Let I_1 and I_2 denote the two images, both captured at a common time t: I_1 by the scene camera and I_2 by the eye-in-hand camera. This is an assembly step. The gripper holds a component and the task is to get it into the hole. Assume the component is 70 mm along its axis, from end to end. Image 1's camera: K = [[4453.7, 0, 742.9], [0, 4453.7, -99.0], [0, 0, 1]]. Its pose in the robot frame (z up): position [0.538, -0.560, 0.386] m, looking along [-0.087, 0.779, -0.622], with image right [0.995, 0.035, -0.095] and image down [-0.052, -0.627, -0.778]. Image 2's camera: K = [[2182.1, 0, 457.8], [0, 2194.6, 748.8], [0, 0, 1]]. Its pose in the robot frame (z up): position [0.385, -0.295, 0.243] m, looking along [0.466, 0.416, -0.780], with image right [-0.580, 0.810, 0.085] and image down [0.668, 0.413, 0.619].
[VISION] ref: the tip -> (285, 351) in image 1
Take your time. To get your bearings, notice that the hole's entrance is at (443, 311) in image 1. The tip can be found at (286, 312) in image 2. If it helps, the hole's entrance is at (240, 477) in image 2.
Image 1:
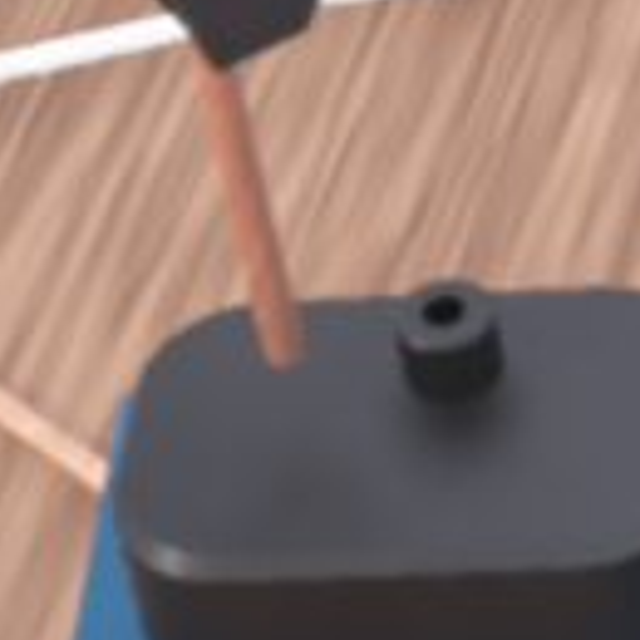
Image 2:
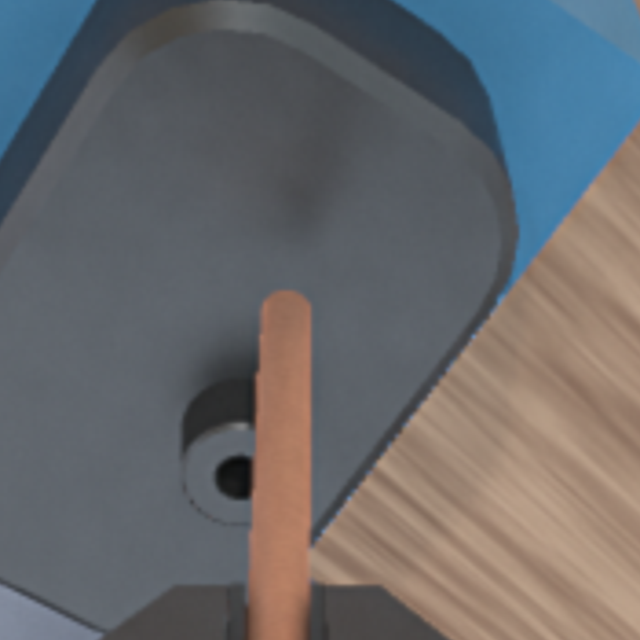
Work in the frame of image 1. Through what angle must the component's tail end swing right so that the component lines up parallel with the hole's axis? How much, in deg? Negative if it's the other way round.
+1

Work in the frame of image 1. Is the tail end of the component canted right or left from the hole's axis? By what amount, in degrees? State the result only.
1° left

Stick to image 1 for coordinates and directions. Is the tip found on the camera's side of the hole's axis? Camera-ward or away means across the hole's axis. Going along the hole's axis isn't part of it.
Yes

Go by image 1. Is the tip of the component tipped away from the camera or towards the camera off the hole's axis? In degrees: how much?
2° away

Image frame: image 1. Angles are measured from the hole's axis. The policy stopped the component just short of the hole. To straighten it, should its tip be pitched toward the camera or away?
Its tip should be pitched toward the camera.

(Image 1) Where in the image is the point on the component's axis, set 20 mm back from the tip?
(250, 209)

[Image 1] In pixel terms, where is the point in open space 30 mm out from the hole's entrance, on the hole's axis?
(400, 84)

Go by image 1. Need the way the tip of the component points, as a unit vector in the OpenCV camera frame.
[0.10, 0.75, 0.65]

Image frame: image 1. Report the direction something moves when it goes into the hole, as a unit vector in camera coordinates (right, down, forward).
[0.10, 0.78, 0.62]

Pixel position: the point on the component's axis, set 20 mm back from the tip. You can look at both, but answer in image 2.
(283, 433)

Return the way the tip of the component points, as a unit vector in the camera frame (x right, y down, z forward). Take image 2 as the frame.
[-0.05, -0.60, 0.80]

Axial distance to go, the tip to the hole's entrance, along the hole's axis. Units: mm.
0.5 mm

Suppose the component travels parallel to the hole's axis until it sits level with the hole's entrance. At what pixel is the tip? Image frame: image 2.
(286, 310)

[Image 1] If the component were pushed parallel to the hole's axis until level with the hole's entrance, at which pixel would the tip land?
(286, 354)

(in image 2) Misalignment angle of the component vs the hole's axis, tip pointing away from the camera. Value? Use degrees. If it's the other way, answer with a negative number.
+1
